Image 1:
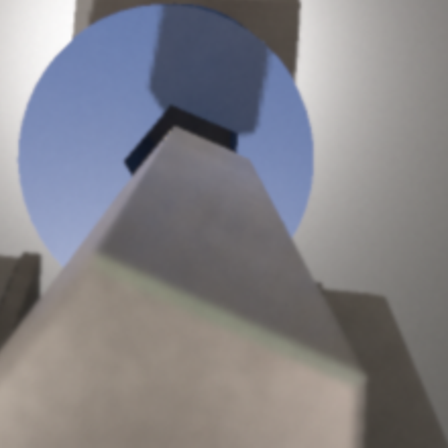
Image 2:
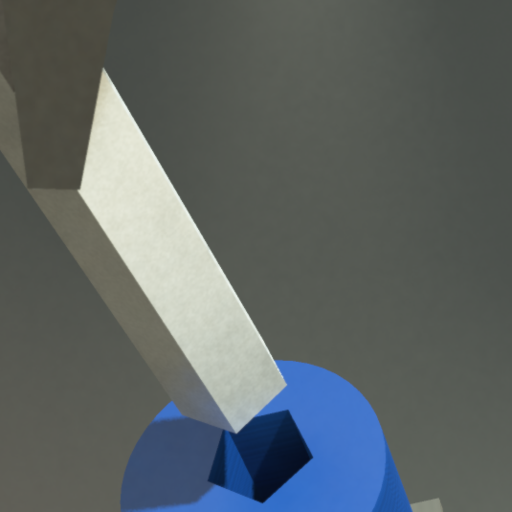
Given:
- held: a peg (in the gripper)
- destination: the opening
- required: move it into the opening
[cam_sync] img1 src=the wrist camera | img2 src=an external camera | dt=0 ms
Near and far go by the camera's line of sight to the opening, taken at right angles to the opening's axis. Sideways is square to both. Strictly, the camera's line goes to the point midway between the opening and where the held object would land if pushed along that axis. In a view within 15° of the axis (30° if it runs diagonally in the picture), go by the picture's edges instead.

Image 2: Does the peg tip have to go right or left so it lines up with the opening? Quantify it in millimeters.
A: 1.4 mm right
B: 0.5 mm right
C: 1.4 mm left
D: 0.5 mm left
C

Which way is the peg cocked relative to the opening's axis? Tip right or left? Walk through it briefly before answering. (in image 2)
Tip at (234, 387)
50 mm back along its center line: (137, 233)
If it were straight, that would be at (158, 227)
The difference has a component of 21.5 px left
At about 5.56 px/mm, that's 21.5 / 5.56 = 3.9 mm
Its tail end leans asin(3.9 / 50) = 4° that way, so its tip points right
Final answer: right

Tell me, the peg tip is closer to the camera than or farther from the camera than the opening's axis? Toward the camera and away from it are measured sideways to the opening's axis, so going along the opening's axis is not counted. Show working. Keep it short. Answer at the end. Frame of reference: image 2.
Tip at (234, 387), opening at (259, 454)
Gap along the axis ≈ 22.2 mm
Pushed straight in, it lands at (262, 447)
Its miss has a component of 5.0 px farther from the camera
Scale that way ≈ 3.77 px/mm
Offset = 5.0 / 3.77 = 1.3 mm
Final answer: farther
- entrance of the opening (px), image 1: (185, 166)
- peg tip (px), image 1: (190, 196)
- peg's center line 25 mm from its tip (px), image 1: (187, 218)
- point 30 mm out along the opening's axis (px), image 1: (179, 200)
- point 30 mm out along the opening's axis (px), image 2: (219, 372)
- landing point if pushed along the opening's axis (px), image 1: (193, 172)

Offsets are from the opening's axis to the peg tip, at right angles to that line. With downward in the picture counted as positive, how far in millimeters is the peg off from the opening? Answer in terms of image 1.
+1.0 mm

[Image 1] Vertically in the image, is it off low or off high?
Low
